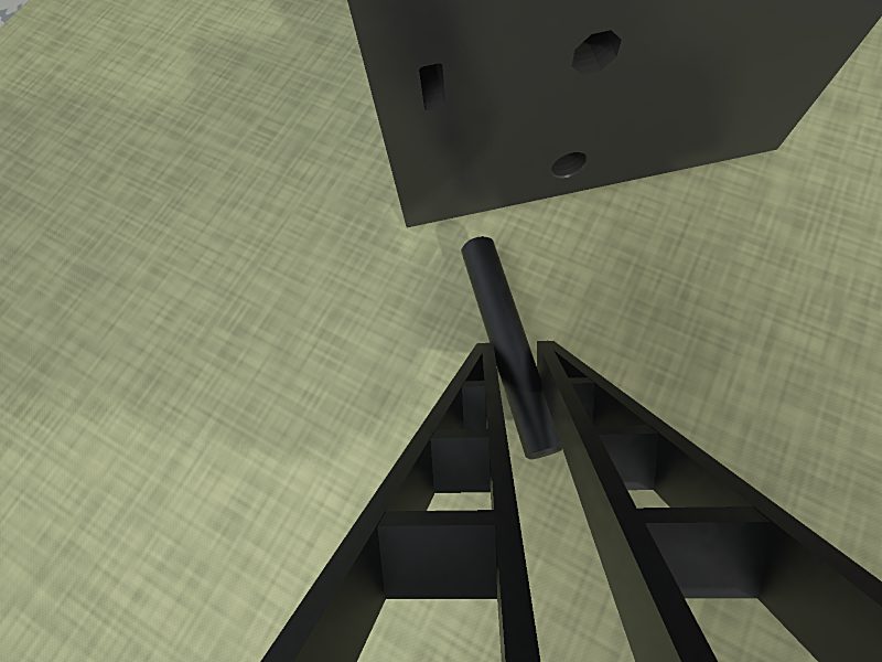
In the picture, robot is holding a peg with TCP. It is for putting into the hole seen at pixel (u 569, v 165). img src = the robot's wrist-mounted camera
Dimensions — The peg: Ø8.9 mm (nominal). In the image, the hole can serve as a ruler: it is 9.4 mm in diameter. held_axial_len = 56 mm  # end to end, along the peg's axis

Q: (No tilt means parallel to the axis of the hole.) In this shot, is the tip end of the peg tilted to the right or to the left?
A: It's tilted to the left.
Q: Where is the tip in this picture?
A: (476, 244)
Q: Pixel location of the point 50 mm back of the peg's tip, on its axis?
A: (536, 428)
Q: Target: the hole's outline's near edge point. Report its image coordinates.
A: (567, 155)
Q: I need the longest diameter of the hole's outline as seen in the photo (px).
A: 37 px
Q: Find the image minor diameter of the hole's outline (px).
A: 20 px
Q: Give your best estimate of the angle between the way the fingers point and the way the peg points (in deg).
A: 55°
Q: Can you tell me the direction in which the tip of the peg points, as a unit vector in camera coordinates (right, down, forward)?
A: [-0.25, -0.90, 0.35]
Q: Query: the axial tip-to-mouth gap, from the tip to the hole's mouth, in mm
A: 17.4 mm
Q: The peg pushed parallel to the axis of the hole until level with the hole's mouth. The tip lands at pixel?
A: (463, 190)
